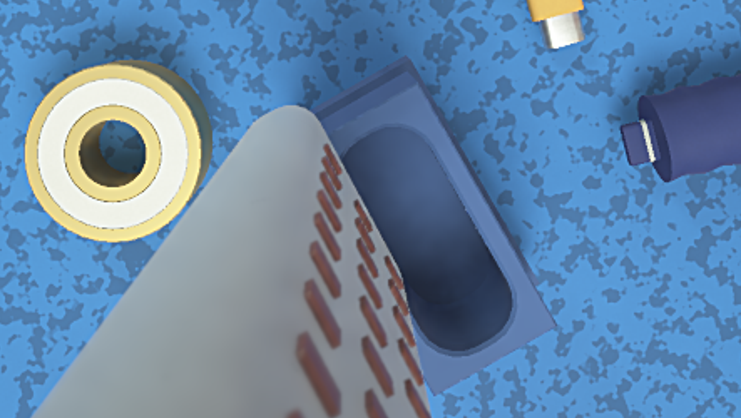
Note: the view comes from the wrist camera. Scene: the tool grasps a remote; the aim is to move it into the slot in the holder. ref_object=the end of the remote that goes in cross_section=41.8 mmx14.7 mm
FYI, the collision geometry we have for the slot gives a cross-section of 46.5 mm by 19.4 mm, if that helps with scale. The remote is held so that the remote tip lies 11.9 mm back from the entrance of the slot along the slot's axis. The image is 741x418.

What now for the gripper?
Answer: Move the remote 19.7 mm right and 7.9 mm down in the image. Then push it straight in.
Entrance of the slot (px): (426, 240)
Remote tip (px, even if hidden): (323, 213)
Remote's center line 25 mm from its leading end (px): (319, 252)
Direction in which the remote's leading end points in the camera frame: [0.00, 0.00, 1.00]
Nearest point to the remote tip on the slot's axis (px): (432, 257)
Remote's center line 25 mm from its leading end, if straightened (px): (319, 252)
